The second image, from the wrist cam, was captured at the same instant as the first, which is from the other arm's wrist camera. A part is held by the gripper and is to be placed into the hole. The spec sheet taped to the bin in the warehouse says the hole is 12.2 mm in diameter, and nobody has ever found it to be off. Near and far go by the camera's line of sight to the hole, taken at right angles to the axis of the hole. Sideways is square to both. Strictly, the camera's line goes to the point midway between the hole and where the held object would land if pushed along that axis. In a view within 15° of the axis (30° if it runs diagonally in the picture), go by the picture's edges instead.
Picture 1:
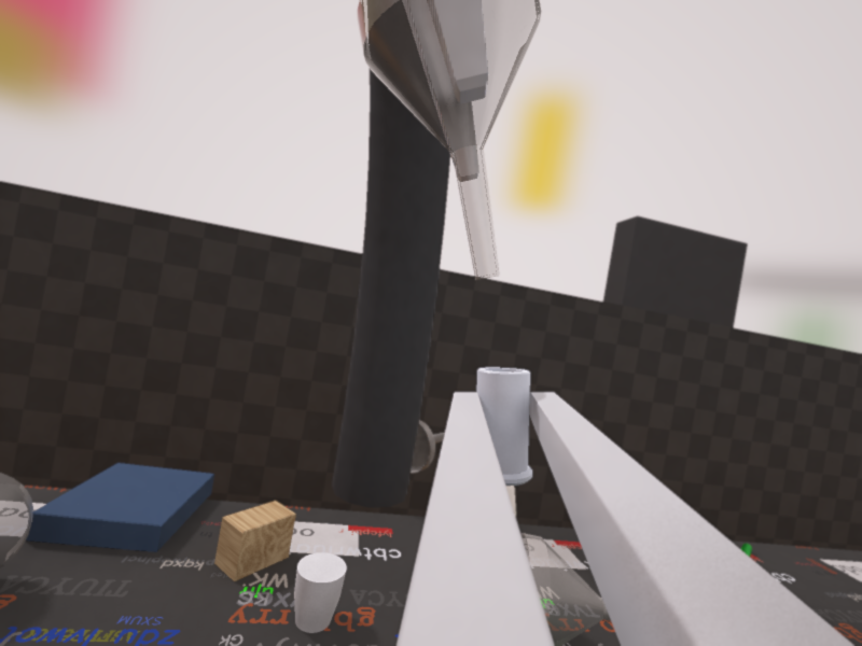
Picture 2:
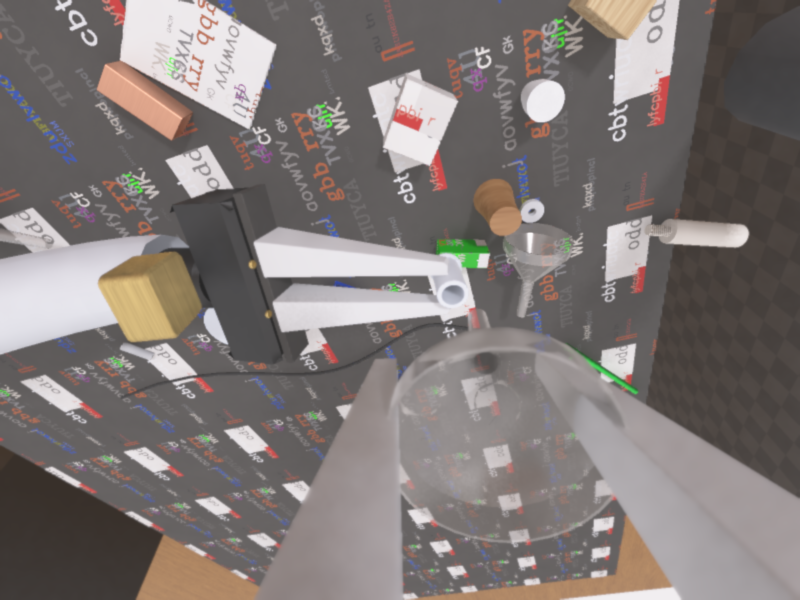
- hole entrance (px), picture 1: [503, 370]
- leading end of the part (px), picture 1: [487, 277]
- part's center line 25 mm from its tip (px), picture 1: [475, 202]
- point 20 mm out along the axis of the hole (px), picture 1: [505, 307]
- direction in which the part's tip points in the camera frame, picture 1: [0.17, 0.98, 0.11]
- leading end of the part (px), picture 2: [477, 317]
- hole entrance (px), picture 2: [453, 295]
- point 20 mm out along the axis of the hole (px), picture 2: [459, 315]
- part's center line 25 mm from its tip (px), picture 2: [481, 341]
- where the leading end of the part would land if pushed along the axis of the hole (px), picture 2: [465, 285]
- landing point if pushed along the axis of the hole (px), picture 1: [484, 367]
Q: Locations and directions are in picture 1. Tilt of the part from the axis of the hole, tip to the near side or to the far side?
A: far side
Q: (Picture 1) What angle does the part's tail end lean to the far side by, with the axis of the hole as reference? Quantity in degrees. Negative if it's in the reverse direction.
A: -9
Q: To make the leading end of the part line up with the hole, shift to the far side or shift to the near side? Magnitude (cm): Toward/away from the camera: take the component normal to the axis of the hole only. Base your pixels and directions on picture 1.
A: 0.57 cm to the near side
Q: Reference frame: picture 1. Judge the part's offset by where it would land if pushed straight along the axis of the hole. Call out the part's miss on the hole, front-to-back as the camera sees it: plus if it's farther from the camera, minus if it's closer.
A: +5.7 mm
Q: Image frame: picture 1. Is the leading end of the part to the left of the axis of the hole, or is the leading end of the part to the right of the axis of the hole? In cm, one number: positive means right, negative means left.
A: -0.61
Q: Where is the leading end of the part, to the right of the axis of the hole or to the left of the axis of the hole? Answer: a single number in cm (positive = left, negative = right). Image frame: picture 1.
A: 0.61
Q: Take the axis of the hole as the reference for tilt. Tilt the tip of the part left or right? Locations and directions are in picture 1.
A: Left
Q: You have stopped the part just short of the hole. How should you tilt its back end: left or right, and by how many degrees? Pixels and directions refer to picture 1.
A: Right, 10°
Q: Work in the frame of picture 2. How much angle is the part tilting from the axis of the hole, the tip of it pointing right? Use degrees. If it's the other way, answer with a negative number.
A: 4
